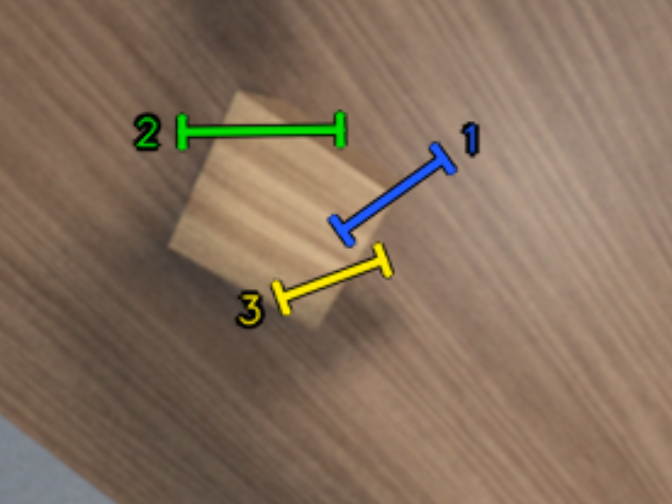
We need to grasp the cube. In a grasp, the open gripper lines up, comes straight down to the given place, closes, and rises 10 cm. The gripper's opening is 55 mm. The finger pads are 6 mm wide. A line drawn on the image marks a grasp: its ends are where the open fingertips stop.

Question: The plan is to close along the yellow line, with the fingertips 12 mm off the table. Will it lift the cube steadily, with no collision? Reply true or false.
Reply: false
